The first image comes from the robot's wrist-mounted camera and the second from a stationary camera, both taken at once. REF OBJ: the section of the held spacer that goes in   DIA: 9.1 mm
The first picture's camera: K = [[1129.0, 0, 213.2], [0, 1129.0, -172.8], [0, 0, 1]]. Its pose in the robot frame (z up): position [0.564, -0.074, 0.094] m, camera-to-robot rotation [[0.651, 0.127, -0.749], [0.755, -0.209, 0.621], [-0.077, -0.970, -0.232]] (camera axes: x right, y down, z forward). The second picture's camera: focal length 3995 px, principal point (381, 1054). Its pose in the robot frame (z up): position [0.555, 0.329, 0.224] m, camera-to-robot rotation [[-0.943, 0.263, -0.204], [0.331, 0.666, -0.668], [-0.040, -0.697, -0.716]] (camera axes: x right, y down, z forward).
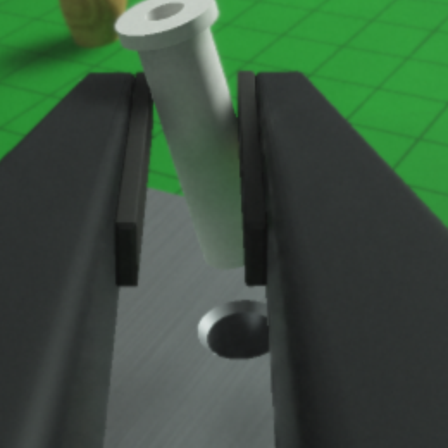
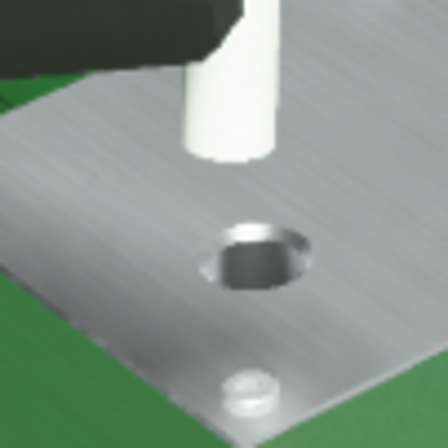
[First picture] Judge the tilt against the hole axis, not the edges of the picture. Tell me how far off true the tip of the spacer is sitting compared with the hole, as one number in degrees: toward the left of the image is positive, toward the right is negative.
-12°
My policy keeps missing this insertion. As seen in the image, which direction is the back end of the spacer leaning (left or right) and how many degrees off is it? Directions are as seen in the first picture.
Left, 12 degrees
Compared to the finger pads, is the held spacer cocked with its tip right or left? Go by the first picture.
Right
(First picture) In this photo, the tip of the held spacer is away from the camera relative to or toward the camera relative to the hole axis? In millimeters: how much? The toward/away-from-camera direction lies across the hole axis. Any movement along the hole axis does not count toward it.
Toward, 1.8 mm
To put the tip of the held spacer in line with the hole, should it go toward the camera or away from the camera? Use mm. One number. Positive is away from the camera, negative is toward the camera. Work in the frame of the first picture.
1.8
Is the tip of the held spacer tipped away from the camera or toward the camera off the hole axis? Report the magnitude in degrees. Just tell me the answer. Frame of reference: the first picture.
Toward, 1°
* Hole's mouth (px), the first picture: (242, 328)
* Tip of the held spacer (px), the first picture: (238, 246)
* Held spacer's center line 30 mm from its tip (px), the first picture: (170, 32)
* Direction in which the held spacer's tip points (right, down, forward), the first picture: [0.28, 0.94, 0.21]
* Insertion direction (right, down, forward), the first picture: [0.08, 0.97, 0.23]
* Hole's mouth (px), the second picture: (255, 257)
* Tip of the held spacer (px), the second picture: (227, 142)
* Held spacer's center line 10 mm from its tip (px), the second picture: (230, 44)
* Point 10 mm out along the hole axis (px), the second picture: (248, 171)
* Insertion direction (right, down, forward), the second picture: [0.04, 0.70, 0.72]
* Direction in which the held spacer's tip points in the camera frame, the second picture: [-0.05, 0.82, 0.58]
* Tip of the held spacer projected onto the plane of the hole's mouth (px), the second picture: (236, 256)
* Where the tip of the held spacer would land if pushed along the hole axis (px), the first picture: (245, 337)
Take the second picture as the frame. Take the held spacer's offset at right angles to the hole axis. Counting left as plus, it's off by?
1.8 mm
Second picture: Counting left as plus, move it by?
-1.8 mm
